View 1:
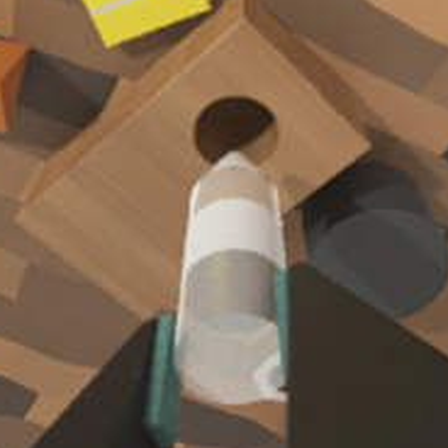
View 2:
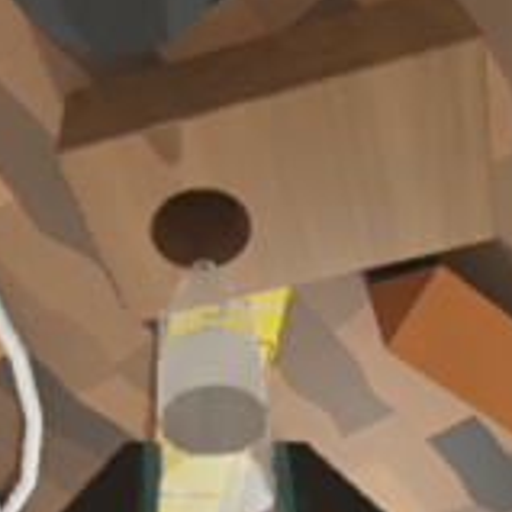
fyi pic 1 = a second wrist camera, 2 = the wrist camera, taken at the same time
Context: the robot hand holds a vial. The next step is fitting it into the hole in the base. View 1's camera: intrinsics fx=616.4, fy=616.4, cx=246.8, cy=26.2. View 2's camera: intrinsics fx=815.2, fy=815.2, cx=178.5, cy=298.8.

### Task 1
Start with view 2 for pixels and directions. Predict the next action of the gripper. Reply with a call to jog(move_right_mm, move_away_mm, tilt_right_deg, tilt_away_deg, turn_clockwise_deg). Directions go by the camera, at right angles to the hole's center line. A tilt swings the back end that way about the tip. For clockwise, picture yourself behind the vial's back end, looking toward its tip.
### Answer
jog(0.0, -0.4, 0, 0, 0)
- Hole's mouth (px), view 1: x=236, y=134
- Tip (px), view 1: x=235, y=160
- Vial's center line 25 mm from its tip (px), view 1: x=234, y=238
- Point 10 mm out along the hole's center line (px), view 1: x=236, y=158
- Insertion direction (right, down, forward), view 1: [-0.01, -0.34, 0.94]
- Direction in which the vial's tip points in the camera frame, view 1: [-0.02, -0.35, 0.94]
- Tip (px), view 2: x=203, y=268
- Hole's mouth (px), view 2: x=200, y=230
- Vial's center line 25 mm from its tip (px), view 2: x=209, y=363
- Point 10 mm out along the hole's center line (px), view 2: x=203, y=262
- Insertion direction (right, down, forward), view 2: [-0.02, -0.65, 0.76]
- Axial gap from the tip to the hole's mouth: 11 mm
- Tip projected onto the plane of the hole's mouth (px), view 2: x=200, y=232
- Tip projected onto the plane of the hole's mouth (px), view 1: x=235, y=133
